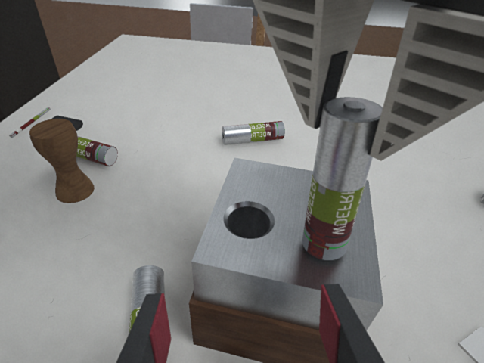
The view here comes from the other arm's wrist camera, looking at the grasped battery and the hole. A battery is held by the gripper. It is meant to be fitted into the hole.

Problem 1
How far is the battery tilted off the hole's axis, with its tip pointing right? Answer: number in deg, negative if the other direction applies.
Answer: 4

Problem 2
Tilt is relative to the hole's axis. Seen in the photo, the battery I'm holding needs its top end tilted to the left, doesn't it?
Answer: No

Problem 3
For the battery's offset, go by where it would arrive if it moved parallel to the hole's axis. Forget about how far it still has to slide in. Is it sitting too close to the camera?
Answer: Yes

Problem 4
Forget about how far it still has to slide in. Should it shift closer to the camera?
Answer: No

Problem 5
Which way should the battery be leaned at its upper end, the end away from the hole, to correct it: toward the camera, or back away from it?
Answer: Toward the camera

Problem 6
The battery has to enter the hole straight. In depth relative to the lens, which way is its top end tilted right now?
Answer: Away from the lens

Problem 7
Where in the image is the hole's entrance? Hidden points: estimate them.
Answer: (249, 219)

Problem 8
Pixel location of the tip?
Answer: (324, 243)

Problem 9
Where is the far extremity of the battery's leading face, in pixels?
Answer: (325, 228)

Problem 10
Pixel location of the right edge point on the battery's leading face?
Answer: (346, 247)

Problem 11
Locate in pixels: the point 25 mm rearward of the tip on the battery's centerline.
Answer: (332, 204)

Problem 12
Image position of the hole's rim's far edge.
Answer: (253, 204)

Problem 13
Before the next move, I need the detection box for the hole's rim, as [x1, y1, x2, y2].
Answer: [227, 203, 270, 235]

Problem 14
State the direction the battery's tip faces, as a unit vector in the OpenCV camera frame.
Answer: [0.02, 0.79, 0.61]

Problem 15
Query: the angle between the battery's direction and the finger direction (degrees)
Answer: 5

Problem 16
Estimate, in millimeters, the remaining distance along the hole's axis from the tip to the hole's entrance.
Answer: 1.7 mm

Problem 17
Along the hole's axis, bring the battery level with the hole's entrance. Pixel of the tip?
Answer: (323, 245)
